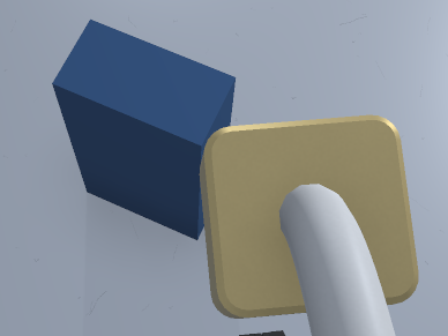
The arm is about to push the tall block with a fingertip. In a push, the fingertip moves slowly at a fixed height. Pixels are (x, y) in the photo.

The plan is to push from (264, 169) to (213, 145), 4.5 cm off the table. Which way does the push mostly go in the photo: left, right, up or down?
left

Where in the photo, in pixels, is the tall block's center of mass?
(150, 143)

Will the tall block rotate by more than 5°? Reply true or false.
true
